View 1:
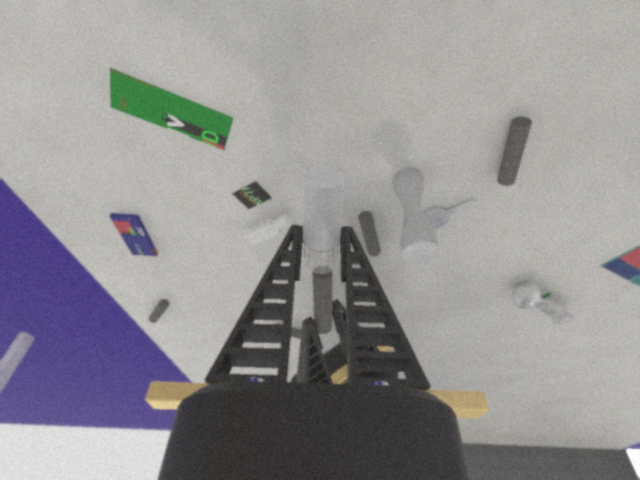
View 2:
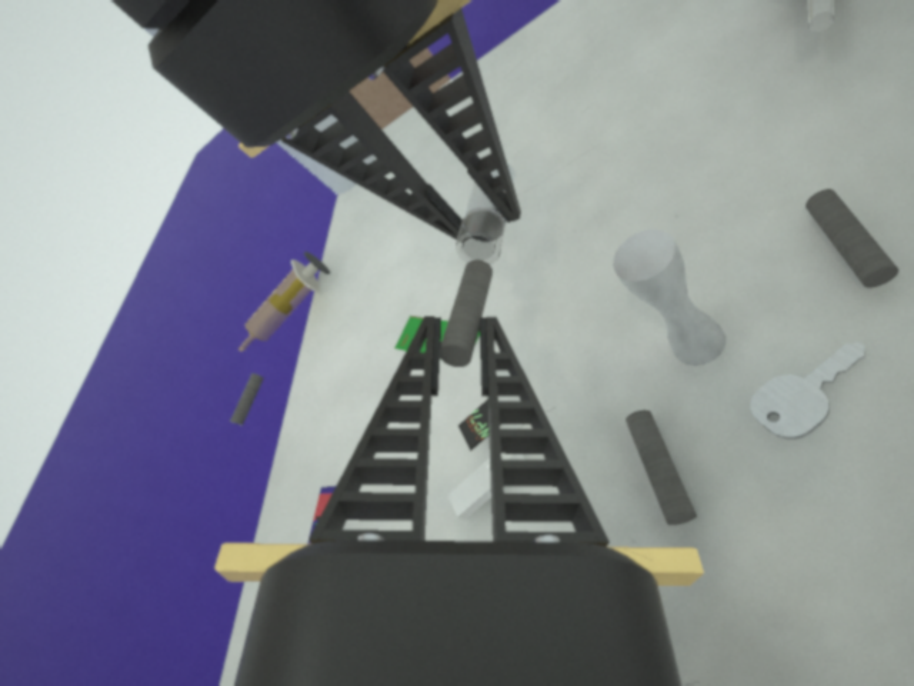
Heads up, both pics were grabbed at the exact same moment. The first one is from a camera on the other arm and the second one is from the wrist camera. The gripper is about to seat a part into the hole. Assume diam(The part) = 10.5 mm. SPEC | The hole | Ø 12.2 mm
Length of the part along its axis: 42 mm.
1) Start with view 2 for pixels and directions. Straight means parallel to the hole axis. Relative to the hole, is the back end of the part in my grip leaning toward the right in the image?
No
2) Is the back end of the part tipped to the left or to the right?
left
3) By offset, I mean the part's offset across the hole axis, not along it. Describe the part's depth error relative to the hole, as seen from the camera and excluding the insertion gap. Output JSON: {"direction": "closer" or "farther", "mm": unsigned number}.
{"direction": "farther", "mm": 1.0}
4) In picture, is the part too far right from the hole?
Yes
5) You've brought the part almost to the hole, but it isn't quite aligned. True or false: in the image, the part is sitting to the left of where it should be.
False
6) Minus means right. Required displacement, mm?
2.2 mm
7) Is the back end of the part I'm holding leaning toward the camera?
Yes.
